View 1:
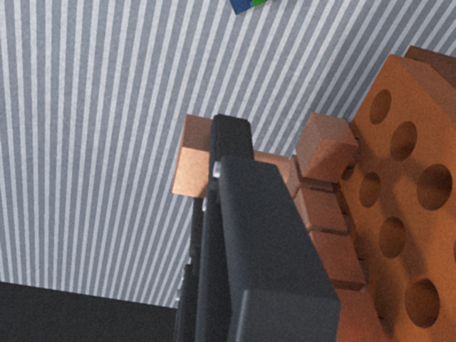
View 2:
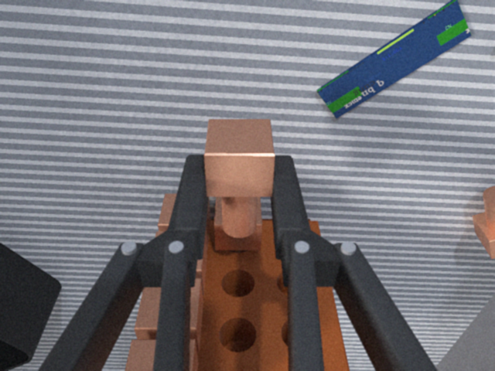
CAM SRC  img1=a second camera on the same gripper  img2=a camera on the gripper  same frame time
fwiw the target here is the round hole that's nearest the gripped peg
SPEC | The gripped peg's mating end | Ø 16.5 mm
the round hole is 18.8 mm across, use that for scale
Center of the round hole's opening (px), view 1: [369, 189]
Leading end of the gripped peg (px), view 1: [283, 172]
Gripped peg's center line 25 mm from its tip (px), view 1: [233, 163]
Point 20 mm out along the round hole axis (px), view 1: [333, 182]
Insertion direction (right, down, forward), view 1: [0.97, 0.18, 0.17]
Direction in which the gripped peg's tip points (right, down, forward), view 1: [0.97, 0.18, 0.17]
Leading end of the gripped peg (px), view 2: [239, 225]
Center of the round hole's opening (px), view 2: [238, 282]
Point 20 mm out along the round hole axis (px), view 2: [238, 259]
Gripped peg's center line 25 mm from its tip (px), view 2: [239, 185]
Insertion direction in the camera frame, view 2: [-0.01, 0.77, 0.64]
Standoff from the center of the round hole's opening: 47 mm
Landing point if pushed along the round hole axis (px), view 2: [239, 284]
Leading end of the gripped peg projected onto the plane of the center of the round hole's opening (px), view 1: [370, 189]
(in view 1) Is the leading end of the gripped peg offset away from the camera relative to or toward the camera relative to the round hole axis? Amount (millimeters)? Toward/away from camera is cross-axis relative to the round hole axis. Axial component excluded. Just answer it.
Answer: 1 mm toward
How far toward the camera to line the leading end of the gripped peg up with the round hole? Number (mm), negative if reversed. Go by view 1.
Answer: -1
